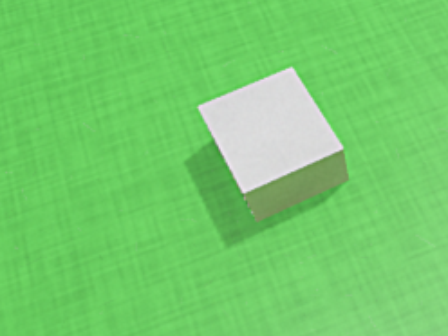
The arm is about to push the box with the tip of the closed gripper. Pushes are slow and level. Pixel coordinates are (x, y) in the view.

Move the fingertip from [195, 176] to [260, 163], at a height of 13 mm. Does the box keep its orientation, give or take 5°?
No.
